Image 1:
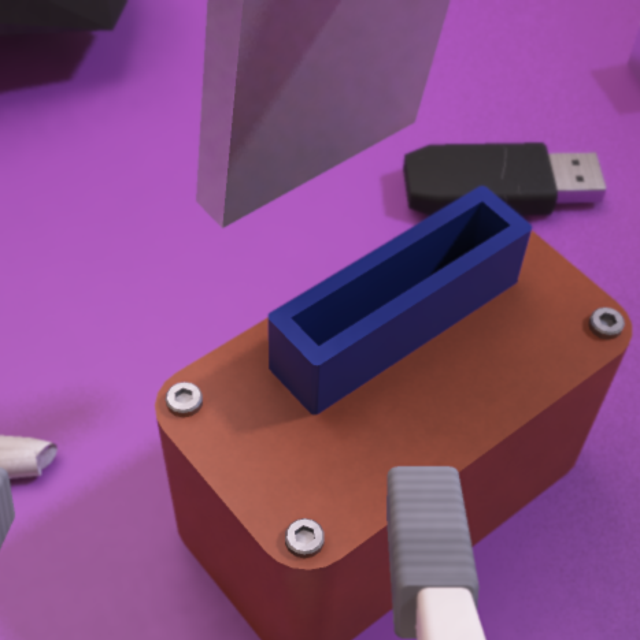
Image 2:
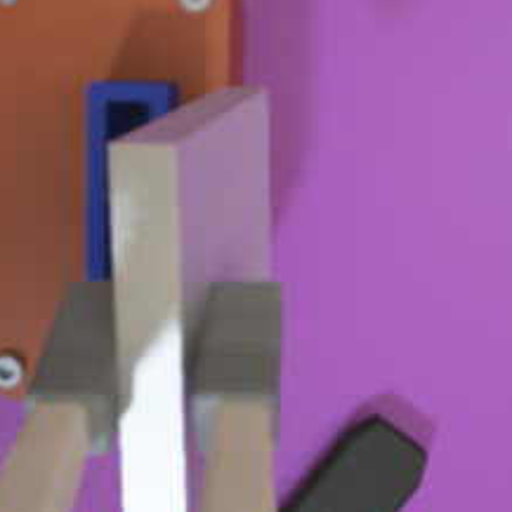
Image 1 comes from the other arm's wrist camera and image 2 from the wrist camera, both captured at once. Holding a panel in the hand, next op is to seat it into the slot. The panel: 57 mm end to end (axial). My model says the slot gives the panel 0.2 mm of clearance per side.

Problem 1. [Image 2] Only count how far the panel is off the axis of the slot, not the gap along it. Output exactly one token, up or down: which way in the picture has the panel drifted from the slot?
up

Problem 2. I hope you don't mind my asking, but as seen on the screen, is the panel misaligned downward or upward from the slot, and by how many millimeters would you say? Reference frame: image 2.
Upward, 2.8 mm

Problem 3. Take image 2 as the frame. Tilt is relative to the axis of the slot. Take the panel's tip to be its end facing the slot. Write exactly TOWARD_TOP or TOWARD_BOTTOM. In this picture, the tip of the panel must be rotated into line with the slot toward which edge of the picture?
TOWARD_BOTTOM

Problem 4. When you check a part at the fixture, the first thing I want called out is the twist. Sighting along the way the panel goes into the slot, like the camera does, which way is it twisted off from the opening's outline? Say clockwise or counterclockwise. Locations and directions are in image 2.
counterclockwise

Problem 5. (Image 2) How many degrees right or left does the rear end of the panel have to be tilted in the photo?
6° right.

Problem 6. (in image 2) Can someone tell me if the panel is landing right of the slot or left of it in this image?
It's landing right of it.

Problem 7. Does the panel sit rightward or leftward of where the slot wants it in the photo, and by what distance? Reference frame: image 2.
Rightward, 19.6 mm
